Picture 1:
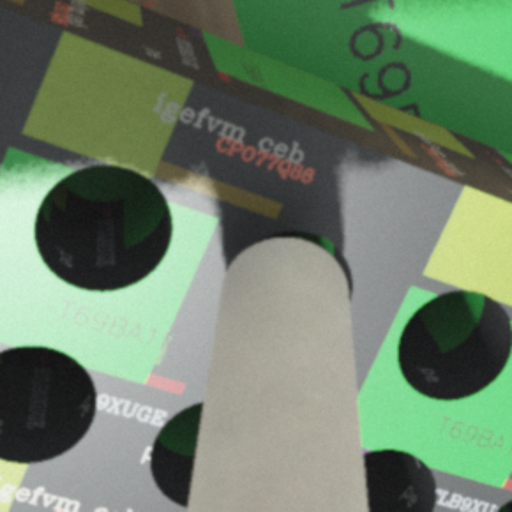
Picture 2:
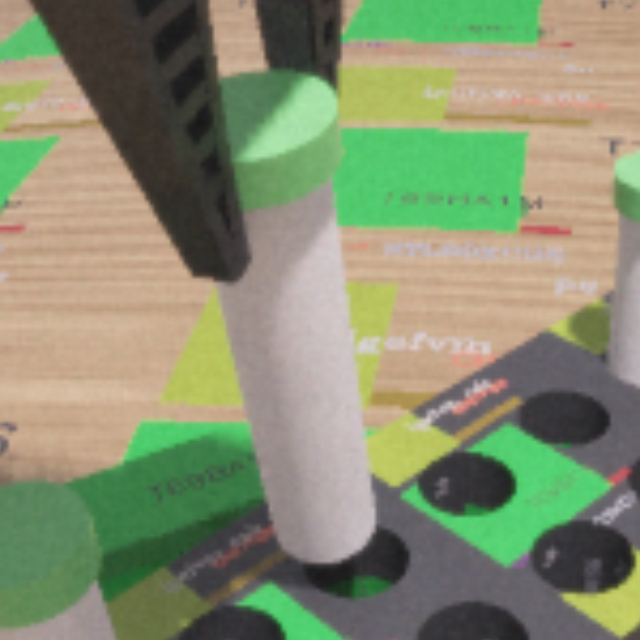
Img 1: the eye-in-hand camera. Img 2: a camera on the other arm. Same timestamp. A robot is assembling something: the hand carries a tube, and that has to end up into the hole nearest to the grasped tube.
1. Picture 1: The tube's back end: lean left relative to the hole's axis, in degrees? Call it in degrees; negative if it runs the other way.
10

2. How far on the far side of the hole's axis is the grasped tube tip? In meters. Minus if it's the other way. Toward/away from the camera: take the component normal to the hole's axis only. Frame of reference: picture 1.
-0.0045

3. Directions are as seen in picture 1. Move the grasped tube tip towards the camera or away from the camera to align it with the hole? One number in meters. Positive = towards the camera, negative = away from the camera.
-0.0045

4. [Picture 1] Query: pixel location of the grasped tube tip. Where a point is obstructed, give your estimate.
[284, 292]

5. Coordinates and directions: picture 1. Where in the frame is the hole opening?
[289, 291]

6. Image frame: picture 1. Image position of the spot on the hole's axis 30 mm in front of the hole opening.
[331, 404]

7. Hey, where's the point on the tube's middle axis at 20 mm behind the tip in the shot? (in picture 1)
[282, 376]

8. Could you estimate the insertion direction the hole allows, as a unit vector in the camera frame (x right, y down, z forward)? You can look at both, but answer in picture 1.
[-0.22, -0.25, 0.94]

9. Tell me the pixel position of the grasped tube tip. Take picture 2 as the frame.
[325, 525]

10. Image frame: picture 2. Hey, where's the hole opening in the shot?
[356, 559]

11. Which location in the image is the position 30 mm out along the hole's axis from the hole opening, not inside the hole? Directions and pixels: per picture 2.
[343, 420]

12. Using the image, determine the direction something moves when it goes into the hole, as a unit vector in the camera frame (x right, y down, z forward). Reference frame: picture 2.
[0.02, 0.69, 0.73]

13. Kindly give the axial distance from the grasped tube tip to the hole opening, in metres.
0.0086

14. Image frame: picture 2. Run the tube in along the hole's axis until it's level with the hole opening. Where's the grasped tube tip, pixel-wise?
[330, 562]

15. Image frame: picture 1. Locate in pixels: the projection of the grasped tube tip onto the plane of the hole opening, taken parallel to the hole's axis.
[275, 265]
